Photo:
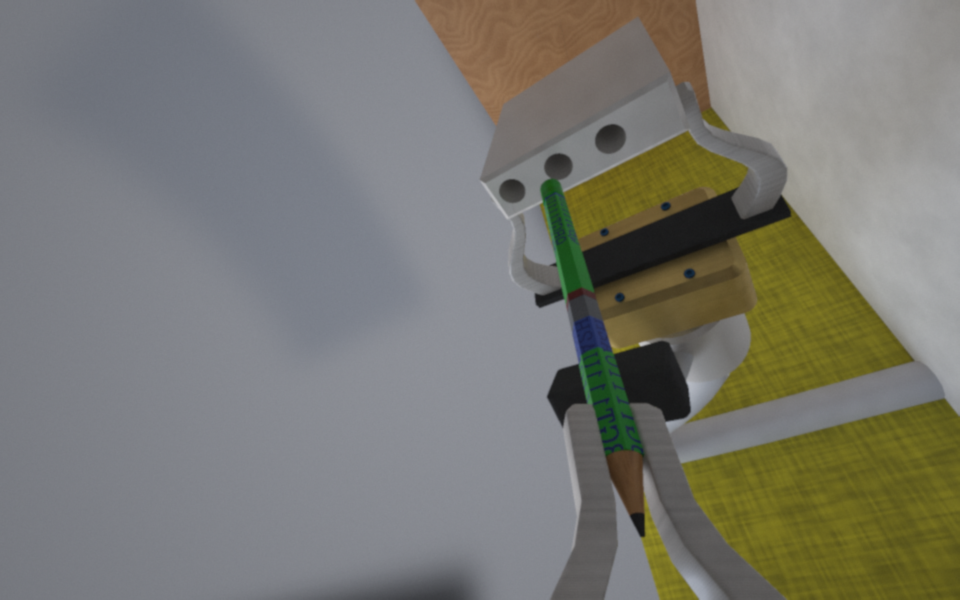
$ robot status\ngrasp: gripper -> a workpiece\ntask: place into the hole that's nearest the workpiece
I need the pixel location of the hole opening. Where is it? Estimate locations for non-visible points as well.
(558, 166)
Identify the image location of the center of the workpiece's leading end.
(550, 187)
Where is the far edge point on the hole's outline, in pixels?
(557, 180)
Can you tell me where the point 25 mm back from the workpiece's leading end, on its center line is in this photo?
(559, 223)
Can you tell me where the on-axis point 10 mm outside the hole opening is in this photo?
(557, 179)
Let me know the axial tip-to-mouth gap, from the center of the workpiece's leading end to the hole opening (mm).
12.0
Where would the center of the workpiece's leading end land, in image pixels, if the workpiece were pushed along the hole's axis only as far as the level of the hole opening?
(551, 171)
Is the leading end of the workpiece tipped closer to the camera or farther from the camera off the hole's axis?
farther
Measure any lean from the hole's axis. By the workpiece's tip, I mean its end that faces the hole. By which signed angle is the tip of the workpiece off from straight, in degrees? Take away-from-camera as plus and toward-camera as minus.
+3°
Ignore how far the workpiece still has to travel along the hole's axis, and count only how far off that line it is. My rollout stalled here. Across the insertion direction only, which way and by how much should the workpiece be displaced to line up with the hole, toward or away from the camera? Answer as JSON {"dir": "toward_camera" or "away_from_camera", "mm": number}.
{"dir": "toward_camera", "mm": 2.0}
